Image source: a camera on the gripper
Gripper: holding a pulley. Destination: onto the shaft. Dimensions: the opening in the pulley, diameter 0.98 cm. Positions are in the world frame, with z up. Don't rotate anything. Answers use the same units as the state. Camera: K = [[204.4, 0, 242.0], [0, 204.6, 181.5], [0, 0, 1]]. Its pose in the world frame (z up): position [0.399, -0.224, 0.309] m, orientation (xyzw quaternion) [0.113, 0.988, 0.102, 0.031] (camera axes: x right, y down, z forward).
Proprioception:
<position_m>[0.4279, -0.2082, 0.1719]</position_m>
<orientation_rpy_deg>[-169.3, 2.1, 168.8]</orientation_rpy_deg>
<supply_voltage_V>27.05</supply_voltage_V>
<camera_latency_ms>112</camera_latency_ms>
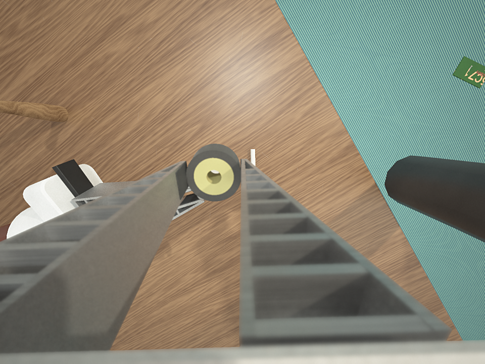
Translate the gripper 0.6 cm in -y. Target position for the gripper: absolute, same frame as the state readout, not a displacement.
[0.4279, -0.2142, 0.1719]
